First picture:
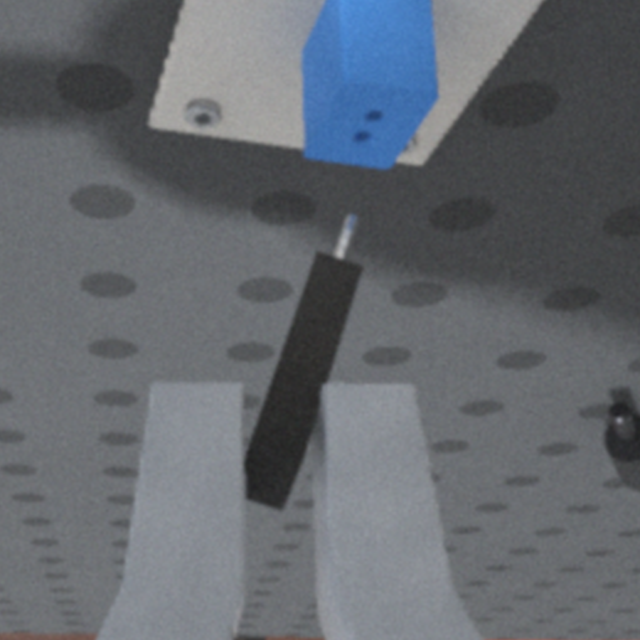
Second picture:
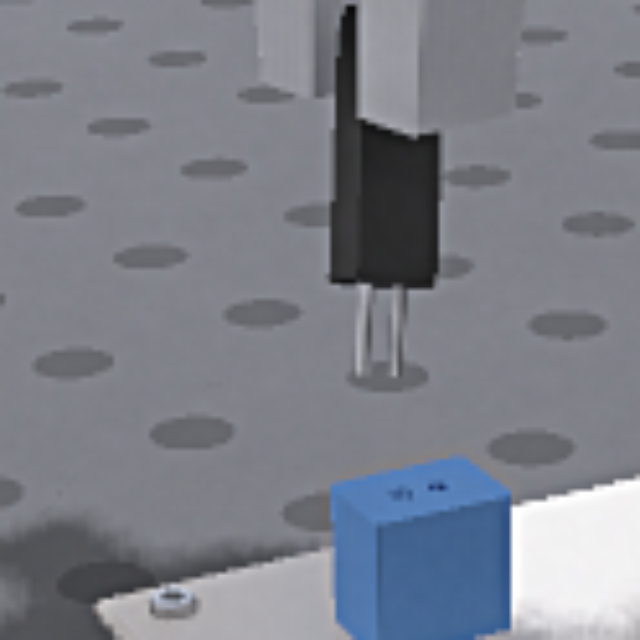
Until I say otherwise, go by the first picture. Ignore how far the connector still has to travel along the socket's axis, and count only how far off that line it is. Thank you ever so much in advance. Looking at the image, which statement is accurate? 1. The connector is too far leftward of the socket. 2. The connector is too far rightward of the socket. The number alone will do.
1
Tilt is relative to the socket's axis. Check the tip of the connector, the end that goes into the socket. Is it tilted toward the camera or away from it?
Away from it
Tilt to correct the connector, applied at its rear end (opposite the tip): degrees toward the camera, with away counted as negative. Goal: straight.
-20°
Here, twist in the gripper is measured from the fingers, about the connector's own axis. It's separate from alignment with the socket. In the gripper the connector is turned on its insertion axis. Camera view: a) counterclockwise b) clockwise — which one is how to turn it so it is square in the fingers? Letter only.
a
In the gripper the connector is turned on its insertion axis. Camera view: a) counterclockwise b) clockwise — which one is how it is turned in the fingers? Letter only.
b
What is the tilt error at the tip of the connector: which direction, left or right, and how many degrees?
Right, 14°
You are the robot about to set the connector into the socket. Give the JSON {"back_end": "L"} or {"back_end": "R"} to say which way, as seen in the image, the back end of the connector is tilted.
{"back_end": "L"}
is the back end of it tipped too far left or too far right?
left
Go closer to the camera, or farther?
Closer.
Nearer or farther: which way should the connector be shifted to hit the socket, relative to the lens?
Nearer
